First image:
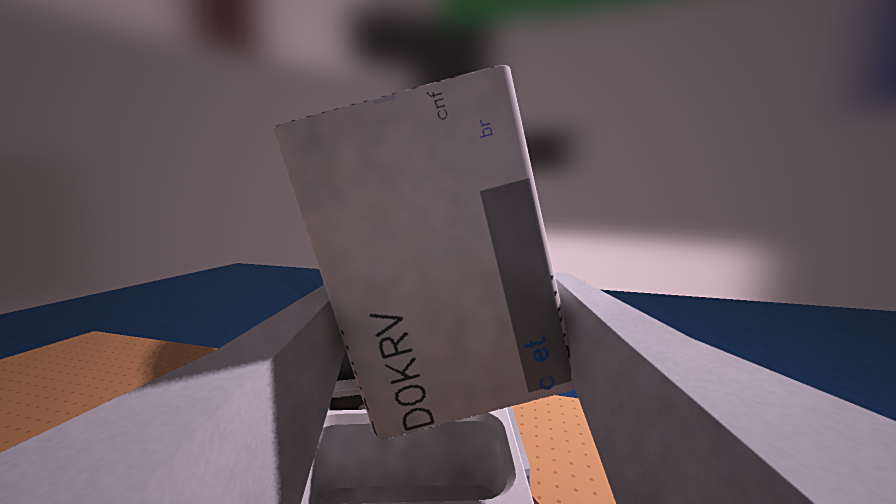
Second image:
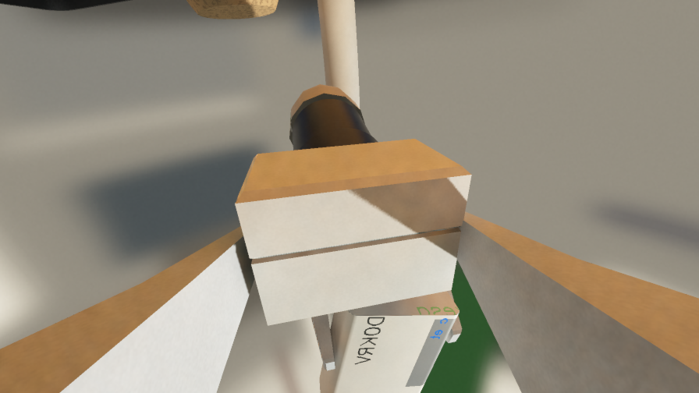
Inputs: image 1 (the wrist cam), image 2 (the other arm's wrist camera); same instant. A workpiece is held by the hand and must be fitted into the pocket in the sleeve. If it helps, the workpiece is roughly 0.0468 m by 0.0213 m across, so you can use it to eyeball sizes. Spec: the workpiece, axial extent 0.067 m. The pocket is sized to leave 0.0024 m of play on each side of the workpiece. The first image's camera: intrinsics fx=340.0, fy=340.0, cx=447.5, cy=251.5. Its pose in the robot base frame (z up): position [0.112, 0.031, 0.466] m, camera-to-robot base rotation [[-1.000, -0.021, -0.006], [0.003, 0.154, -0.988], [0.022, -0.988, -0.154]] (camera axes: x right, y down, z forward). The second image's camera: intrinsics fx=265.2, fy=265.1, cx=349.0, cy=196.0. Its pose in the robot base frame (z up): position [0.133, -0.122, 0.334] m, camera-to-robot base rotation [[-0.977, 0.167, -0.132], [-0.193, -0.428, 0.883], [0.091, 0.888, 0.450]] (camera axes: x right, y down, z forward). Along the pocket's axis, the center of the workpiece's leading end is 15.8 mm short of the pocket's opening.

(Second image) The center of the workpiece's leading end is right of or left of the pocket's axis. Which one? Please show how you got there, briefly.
Leading end at (399, 293), pocket at (353, 271)
Gap along the axis ≈ 15.8 mm
Pushed straight in, it lands at (400, 263)
Its miss has a component of 47.5 px right
Scale that way ≈ 2.65 px/mm
Offset = 47.5 / 2.65 = 17.9 mm
Answer: right

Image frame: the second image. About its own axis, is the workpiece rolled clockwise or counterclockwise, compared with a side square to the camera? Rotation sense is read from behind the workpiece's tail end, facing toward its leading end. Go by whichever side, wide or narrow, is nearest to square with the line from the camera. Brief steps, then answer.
Across its leading end, its midline runs from (343, 292) to (449, 294)
Square to the camera, that would run from (347, 271) to (457, 319)
So it's rolled about 32° clockwise
Answer: clockwise

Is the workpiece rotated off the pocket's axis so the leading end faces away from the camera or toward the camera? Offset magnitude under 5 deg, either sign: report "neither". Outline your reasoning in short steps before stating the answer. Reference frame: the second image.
Leading end at (399, 293)
50 mm back along its center line: (372, 370)
If it were straight, that would be at (395, 367)
The difference has a component of 6.3 px toward the camera
At about 2.09 px/mm, that's 6.3 / 2.09 = 3.0 mm
Its tail end leans asin(3.0 / 50) = 3° that way, so its leading end points away from the camera
Answer: neither

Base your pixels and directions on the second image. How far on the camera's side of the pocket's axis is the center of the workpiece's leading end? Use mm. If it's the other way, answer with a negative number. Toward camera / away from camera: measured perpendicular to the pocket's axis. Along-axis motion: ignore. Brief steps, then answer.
Leading end at (399, 293), pocket at (353, 271)
Gap along the axis ≈ 15.8 mm
Pushed straight in, it lands at (400, 263)
Its miss has a component of 9.0 px away from the camera
Scale that way ≈ 1.81 px/mm
Offset = 9.0 / 1.81 = 5.0 mm
Answer: -5.0

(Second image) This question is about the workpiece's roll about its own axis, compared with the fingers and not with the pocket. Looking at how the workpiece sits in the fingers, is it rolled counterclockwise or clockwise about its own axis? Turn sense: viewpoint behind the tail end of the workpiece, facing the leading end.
counterclockwise

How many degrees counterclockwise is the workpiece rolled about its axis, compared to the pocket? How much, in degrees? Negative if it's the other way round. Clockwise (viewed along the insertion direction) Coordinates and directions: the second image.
2

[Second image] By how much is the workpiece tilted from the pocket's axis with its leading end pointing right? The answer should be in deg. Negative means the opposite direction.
13

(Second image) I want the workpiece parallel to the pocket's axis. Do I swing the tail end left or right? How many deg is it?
right, 13 deg
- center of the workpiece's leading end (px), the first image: (471, 388)
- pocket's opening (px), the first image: (399, 449)
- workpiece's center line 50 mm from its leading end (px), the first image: (417, 187)
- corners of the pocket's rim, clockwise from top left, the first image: (316, 418), (494, 414), (511, 491), (269, 497)
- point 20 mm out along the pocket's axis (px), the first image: (394, 375)
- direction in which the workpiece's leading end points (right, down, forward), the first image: [0.25, 0.95, 0.16]
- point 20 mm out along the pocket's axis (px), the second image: (355, 308)
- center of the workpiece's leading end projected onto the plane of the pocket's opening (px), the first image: (472, 446)
